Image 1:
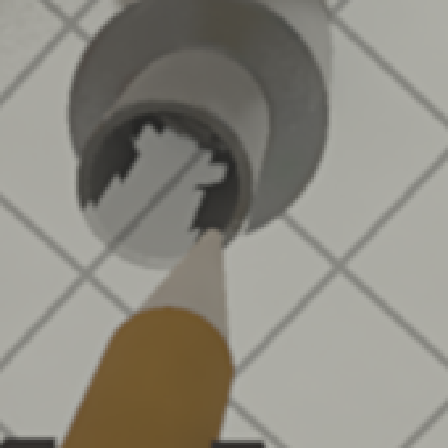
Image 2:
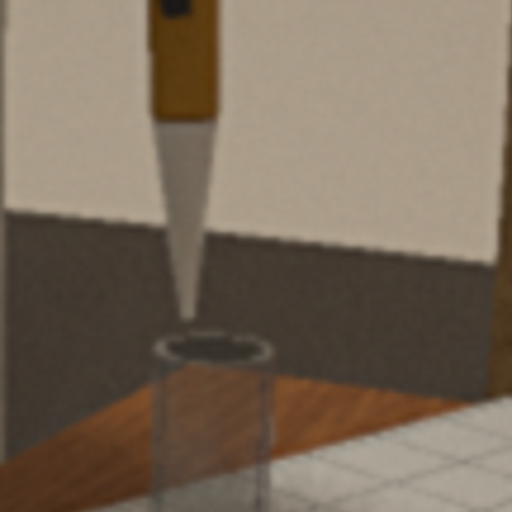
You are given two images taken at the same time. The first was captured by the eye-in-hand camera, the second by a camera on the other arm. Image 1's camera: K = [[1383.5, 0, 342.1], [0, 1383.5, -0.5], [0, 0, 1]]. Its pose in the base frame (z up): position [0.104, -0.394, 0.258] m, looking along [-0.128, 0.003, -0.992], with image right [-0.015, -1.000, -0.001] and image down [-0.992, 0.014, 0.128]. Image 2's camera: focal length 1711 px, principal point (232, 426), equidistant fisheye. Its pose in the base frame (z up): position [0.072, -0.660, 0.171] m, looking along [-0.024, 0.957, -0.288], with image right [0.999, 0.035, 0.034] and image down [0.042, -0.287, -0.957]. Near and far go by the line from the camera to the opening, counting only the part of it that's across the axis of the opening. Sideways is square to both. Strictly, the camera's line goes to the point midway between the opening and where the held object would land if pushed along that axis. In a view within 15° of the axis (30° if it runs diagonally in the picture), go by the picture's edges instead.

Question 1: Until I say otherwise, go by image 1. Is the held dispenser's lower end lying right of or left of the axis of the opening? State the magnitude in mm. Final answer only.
Right, 7.5 mm

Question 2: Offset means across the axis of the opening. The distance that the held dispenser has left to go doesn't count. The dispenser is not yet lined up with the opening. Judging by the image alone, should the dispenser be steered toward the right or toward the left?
Toward the left

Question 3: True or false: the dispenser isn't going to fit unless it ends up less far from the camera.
True

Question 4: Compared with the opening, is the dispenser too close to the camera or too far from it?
Too far

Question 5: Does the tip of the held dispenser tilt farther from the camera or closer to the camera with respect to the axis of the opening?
Closer

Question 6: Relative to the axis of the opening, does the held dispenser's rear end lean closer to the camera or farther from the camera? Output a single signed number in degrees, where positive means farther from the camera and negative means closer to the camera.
2.6
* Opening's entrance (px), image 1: (164, 185)
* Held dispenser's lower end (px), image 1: (212, 238)
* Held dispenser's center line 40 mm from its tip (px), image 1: (158, 396)
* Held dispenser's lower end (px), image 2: (186, 317)
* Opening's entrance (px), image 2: (214, 348)
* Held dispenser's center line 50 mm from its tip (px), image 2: (183, 20)
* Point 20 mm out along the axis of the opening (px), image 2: (217, 235)
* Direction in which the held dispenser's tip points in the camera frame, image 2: [0.01, 0.96, 0.27]
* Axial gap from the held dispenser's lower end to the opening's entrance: 6.8 mm
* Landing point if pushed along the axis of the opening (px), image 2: (185, 356)
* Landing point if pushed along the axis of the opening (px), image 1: (218, 221)

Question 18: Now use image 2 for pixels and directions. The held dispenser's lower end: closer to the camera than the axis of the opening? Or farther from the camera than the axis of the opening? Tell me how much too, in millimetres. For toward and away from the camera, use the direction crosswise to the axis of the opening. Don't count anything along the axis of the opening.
Closer, 6.1 mm

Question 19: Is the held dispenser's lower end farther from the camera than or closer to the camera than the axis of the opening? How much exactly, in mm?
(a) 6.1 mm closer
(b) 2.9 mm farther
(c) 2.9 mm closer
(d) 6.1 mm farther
a
